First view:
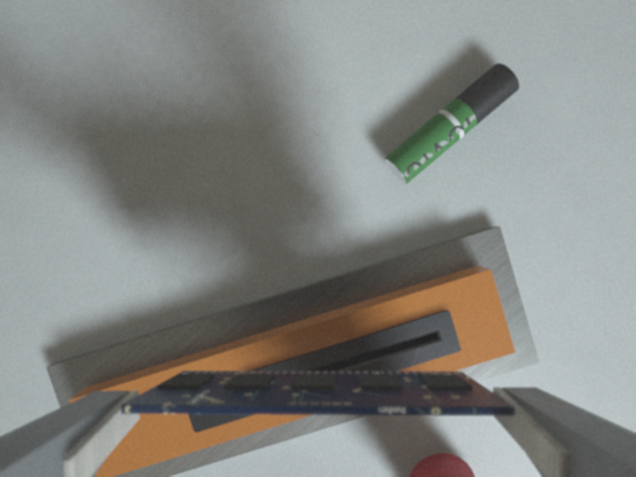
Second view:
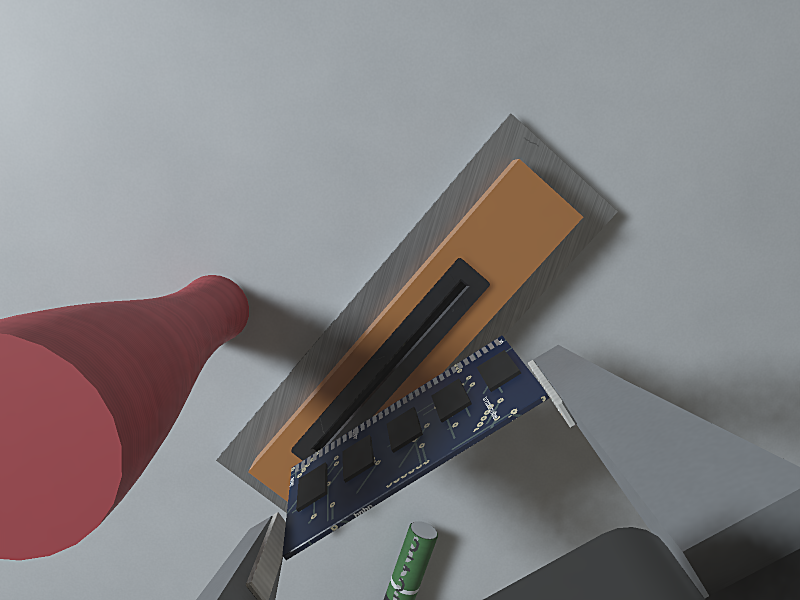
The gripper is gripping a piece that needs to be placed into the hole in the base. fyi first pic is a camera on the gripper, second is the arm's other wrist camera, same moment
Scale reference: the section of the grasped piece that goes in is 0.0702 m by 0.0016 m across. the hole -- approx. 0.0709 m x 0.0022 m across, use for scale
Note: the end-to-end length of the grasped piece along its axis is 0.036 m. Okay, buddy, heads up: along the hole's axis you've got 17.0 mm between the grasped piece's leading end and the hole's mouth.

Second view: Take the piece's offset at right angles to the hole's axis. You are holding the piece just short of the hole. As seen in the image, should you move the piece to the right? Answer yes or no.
No
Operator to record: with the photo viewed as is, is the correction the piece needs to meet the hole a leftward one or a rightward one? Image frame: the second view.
Leftward
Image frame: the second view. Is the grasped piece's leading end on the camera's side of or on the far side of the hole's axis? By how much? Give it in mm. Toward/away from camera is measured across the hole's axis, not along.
4.1 mm to the far side
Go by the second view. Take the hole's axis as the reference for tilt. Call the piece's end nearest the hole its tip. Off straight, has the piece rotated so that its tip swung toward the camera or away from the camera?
Toward the camera
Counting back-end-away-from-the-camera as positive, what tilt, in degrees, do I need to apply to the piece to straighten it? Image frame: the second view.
-6 degrees
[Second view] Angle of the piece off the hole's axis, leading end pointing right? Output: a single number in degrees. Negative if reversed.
-7
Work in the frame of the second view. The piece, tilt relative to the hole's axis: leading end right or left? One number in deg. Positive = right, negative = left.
-7
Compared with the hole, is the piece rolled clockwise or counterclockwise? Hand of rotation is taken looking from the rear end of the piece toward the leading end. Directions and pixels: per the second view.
clockwise
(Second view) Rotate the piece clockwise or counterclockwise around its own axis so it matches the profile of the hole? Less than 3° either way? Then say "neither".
counterclockwise
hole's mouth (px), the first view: [321, 372]
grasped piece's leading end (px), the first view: [321, 374]
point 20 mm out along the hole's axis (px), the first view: [322, 399]
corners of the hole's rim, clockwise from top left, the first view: [206, 403], [434, 333], [437, 340], [208, 410]
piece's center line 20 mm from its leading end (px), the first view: [318, 391]
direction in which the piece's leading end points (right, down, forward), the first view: [0.04, 0.10, 0.99]
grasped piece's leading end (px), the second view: [396, 404]
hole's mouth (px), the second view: [387, 370]
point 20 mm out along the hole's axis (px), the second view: [385, 393]
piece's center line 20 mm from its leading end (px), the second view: [405, 441]
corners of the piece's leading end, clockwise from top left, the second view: [295, 464], [497, 337], [500, 342], [299, 468]
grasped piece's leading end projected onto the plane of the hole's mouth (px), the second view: [397, 383]
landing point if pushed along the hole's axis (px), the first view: [320, 353]
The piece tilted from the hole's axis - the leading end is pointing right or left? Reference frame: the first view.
right
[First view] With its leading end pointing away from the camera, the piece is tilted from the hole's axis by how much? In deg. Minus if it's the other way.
9
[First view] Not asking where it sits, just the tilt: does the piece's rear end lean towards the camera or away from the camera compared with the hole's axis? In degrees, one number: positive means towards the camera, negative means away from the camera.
9
